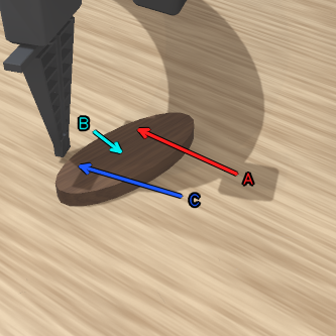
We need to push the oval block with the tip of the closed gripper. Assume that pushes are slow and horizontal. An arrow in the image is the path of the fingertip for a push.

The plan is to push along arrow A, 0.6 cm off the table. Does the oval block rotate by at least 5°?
Yes
